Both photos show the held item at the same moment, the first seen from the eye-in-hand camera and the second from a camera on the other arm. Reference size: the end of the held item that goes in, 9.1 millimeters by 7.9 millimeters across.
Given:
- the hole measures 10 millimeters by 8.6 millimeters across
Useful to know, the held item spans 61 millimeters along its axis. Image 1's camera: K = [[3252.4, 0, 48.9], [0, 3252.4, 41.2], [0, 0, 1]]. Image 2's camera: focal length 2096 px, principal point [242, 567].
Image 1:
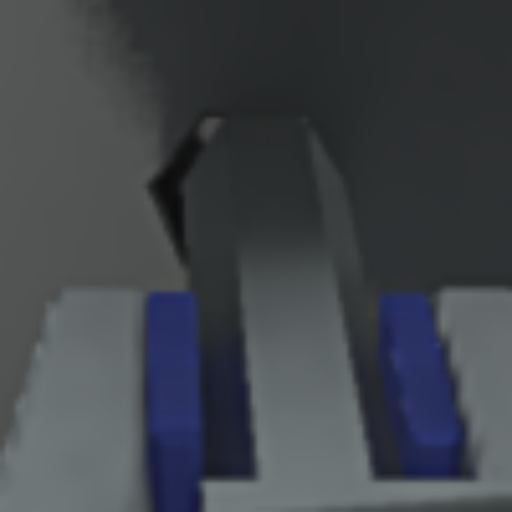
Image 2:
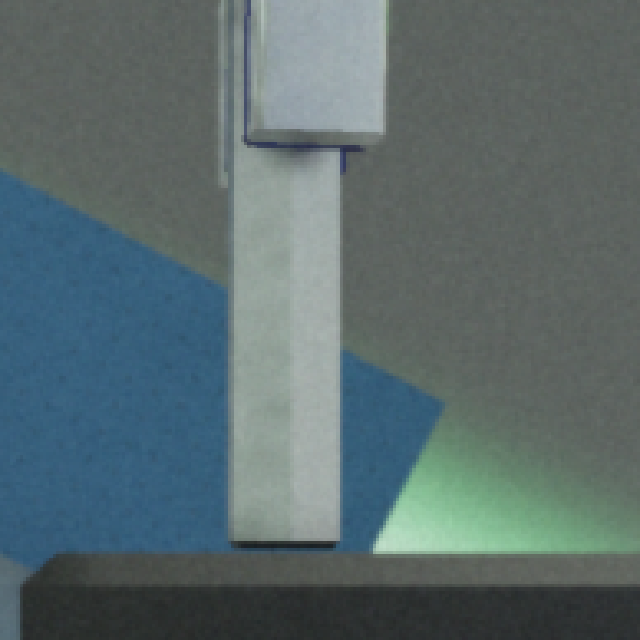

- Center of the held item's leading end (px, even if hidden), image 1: [262, 180]
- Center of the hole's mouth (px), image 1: [241, 196]
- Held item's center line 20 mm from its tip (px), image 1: [278, 297]
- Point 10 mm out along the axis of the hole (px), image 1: [247, 252]
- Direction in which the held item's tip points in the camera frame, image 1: [0.02, -0.26, 0.97]
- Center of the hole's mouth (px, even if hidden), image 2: [300, 555]
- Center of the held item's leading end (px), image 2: [283, 549]
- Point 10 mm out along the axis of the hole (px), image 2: [300, 421]
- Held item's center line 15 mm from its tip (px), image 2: [283, 349]
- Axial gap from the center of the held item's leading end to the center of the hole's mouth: 0.5 mm
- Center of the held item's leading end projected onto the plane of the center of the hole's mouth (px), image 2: [283, 555]
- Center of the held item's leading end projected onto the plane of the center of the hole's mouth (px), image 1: [262, 178]

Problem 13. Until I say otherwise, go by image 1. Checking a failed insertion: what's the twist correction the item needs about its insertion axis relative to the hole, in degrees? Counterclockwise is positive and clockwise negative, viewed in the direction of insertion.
-7.2°

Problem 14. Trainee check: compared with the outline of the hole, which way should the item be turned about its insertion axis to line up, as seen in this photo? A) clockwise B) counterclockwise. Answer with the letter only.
A

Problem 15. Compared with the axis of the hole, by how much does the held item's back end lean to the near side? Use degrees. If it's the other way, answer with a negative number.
0.0

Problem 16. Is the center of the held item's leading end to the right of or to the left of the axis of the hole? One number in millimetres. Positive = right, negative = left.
+1.3

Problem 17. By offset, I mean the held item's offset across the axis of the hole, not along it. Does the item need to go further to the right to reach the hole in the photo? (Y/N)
N

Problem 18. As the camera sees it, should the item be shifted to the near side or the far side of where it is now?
the far side
